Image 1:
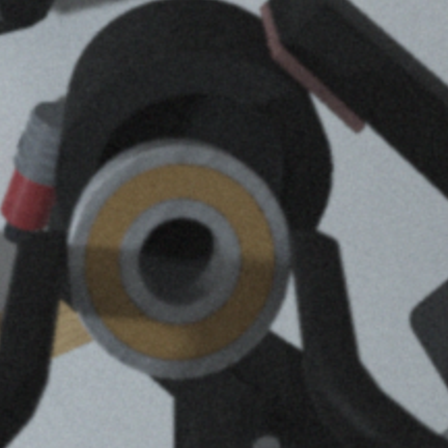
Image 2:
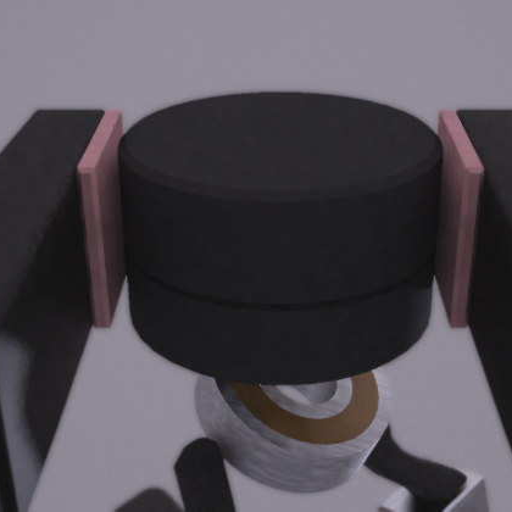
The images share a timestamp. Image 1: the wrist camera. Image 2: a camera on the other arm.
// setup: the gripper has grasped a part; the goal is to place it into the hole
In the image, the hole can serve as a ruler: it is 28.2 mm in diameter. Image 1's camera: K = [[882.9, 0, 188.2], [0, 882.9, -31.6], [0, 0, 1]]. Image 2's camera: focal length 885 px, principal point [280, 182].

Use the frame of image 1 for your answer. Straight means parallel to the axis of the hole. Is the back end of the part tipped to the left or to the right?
right
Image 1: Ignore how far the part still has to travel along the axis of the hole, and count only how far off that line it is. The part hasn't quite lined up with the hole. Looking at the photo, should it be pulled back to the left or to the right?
It should be pulled back to the right.
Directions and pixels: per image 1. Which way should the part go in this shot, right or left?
It should go right.
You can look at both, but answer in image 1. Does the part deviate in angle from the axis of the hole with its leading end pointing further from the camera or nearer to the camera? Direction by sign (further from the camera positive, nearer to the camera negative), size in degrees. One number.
23.8
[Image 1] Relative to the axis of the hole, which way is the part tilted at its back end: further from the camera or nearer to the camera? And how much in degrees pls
Nearer, 23.8°
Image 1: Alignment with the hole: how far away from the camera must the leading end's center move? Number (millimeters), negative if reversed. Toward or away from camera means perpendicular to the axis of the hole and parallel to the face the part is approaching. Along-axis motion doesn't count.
-0.7
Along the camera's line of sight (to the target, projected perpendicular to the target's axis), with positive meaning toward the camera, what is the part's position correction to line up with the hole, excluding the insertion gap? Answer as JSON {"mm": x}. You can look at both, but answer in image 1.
{"mm": 0.7}
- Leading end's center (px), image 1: [174, 245]
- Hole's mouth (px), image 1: [195, 181]
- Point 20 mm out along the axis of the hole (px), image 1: [206, 269]
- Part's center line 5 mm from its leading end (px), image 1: [178, 254]
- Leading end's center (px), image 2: [303, 374]
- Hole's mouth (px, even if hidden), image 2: [280, 299]
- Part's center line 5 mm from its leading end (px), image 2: [291, 396]
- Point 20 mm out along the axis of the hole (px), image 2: [280, 420]
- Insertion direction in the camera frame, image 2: [0.00, -0.93, -0.37]
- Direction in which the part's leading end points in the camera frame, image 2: [0.33, -0.76, -0.56]
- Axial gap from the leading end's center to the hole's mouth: 13.4 mm
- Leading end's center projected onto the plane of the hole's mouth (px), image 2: [304, 292]
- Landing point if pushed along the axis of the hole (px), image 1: [170, 188]
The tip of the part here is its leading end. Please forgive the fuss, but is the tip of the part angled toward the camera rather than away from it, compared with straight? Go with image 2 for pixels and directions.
Yes
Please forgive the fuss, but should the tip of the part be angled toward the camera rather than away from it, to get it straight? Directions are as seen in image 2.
No
